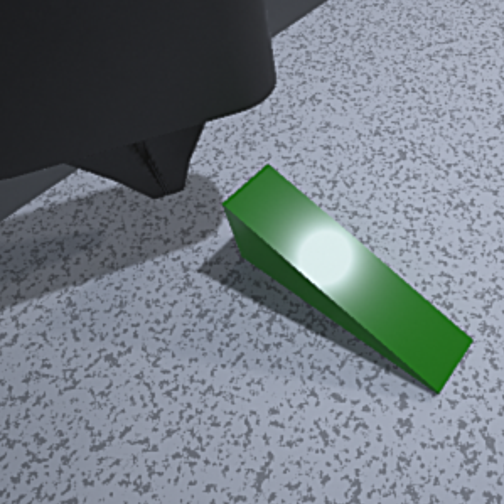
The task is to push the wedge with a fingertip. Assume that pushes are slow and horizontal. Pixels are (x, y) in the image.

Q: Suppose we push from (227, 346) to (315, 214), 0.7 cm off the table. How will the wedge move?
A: It slides, and turns clockwise by about 50° (seen from above).
